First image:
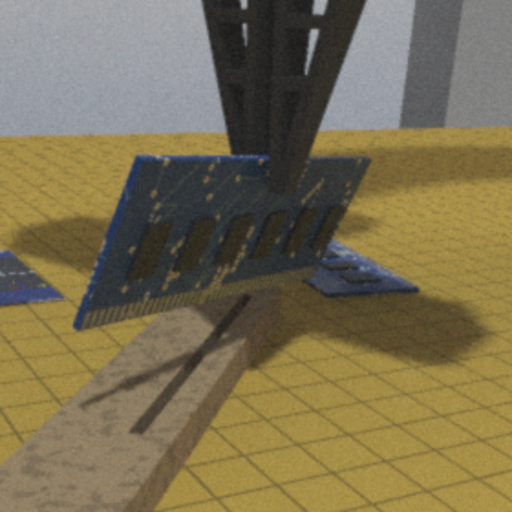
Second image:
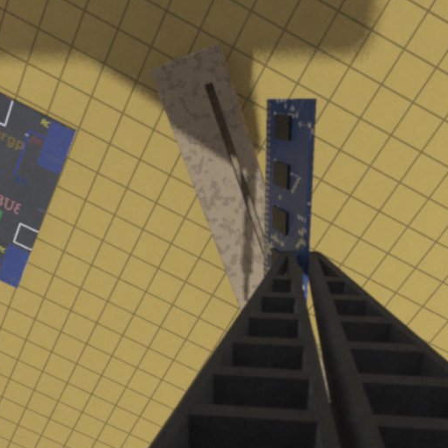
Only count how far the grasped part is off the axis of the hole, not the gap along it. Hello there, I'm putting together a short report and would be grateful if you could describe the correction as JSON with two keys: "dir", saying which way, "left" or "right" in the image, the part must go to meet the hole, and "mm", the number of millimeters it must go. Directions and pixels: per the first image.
{"dir": "left", "mm": 2}

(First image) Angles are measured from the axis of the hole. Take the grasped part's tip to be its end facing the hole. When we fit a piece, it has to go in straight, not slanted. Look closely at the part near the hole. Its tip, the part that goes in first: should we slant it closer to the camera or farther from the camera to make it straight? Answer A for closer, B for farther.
A

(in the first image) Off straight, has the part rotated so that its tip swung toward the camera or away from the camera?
Away from the camera

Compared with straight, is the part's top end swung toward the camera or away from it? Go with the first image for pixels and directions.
The top end is swung toward the camera.

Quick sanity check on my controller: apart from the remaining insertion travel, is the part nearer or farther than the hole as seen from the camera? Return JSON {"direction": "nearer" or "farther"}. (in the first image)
{"direction": "nearer"}

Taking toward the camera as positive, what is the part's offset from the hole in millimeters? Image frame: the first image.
8 mm

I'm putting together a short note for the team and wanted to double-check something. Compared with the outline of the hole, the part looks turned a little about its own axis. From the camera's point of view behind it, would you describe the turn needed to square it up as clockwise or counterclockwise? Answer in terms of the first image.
Counterclockwise

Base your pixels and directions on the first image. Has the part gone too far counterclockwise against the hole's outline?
No

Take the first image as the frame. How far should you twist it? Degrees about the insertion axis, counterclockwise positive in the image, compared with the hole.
+20

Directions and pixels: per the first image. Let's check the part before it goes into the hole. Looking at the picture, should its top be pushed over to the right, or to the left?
Left

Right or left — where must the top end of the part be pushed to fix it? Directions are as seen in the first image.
It must be pushed to the left.

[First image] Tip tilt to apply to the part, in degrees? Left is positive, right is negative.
-19°
